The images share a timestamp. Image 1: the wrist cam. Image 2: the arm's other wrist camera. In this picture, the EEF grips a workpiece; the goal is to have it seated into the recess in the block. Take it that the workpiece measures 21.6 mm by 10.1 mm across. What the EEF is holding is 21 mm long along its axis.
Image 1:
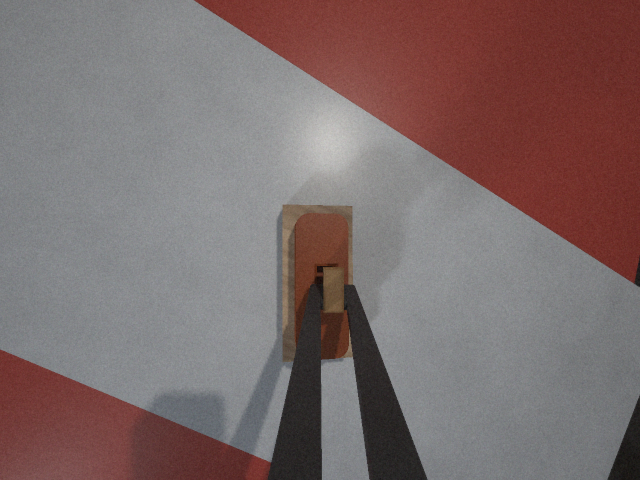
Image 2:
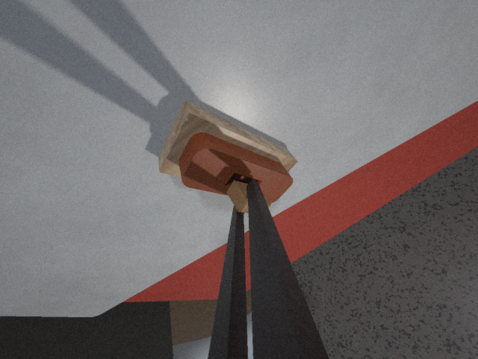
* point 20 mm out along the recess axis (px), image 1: [333, 291]
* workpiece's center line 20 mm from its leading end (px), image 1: [333, 290]
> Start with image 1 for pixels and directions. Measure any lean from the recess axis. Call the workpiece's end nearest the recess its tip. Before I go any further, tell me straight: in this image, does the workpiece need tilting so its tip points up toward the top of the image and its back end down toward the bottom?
Yes
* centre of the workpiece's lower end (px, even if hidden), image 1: [331, 286]
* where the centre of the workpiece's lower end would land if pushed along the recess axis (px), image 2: [241, 187]
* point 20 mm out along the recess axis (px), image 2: [254, 206]
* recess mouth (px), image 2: [243, 184]
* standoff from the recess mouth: 1 mm
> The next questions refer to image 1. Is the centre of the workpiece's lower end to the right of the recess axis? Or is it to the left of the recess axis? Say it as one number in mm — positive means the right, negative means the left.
3
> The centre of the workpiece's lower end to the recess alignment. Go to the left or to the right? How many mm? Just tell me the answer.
left, 3 mm
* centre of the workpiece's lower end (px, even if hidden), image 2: [241, 188]
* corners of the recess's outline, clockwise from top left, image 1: [317, 266], [335, 266], [335, 305], [317, 305]
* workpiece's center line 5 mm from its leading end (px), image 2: [244, 192]
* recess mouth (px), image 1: [326, 285]
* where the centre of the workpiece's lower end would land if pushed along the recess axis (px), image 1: [331, 285]
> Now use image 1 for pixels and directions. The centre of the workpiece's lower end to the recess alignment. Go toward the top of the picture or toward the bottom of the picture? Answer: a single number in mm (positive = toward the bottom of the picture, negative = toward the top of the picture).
0
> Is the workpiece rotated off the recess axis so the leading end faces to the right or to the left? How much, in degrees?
right, 8.0°
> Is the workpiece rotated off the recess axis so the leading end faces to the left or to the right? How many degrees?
right, 8.0°
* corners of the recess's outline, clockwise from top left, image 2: [234, 174], [259, 182], [251, 192], [226, 186]
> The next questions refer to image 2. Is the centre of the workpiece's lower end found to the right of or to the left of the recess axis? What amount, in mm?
left, 2 mm
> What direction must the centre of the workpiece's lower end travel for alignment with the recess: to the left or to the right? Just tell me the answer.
right
